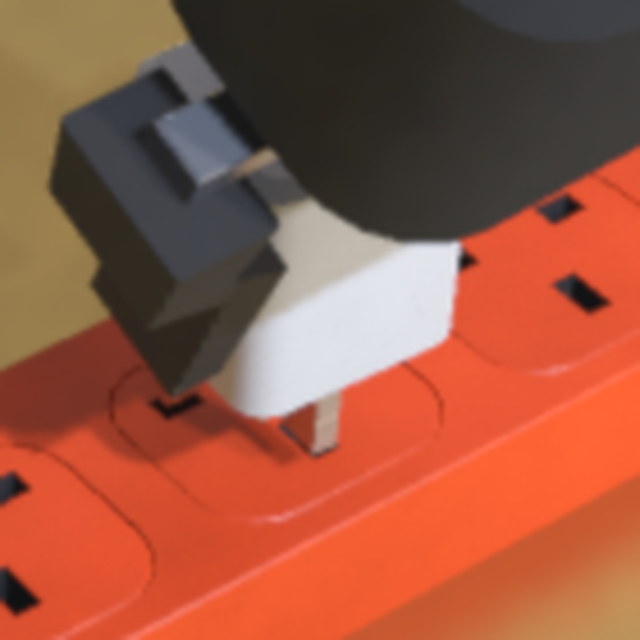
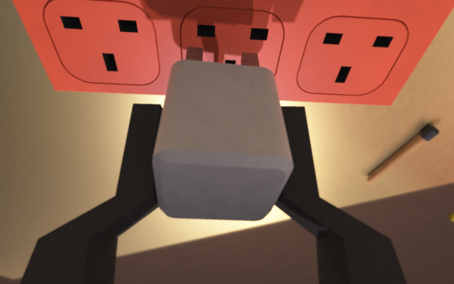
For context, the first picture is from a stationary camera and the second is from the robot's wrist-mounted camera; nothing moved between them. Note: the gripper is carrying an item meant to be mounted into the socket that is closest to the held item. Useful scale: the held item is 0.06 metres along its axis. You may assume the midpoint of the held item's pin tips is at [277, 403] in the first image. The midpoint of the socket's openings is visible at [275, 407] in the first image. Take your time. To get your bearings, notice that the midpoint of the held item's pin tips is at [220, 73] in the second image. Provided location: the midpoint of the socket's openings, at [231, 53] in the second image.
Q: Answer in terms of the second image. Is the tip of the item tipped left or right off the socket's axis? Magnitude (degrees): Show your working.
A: Tip at [220, 73]
50 mm back along its center line: [219, 167]
If it were straight, that would be at [219, 163]
The difference has a component of 0.1 px left
At about 3.21 px/mm, that's 0.1 / 3.21 = 0.0 mm
Its back end leans asin(0.0 / 50) = 0° that way
=> 0°
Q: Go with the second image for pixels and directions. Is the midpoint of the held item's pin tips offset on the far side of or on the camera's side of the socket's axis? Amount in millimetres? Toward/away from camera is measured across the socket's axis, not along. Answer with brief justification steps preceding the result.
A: The second image: tip at [220, 73], socket at [231, 53]
The first image: tip at [277, 403], socket at [275, 407]
Let g be the gap along the axis, d the offset away from the second image's camera, and s the offset to the right in the second image
s ≈ -5.0 mm
In the second image it looks 7.8 mm out along the axis: 0.48 g + 0.87 d + 0.04 s = 7.8
In the first image it looks 0.6 mm out along the axis: 0.74 g - 0.47 d + 0.48 s = 0.6
Solving: g = 7.3 mm, d = 5.2 mm
=> 5.2 mm to the far side
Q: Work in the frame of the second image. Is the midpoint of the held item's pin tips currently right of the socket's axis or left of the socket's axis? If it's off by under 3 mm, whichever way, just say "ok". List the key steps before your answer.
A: Tip at [220, 73], socket at [231, 53]
Gap along the axis ≈ 7.2 mm
Pushed straight in, it lands at [220, 64]
Its miss has a component of 11.2 px left
Scale that way ≈ 2.25 px/mm
Offset = 11.2 / 2.25 = 5.0 mm
=> Left
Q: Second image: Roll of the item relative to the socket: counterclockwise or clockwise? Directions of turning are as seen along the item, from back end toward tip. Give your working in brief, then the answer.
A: Across its tip, its midline runs from [187, 70] to [252, 76]
Matched to the socket, that would run from [187, 71] to [252, 74]
So it's rolled about 3° clockwise
=> Clockwise
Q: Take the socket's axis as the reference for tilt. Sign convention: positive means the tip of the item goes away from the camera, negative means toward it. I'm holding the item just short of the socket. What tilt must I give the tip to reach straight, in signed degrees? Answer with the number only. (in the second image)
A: 3
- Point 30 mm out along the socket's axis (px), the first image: [283, 249]
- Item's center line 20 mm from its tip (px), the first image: [286, 300]
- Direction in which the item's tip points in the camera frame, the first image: [-0.04, 0.82, 0.57]
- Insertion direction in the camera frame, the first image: [-0.01, 0.84, 0.55]
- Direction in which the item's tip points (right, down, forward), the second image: [-0.02, -0.76, 0.65]
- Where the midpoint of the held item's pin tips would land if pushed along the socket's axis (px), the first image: [275, 441]
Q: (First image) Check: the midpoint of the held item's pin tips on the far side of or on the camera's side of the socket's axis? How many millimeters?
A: 7.1 mm to the camera's side
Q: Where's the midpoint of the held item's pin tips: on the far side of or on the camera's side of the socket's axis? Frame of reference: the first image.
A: Camera's side
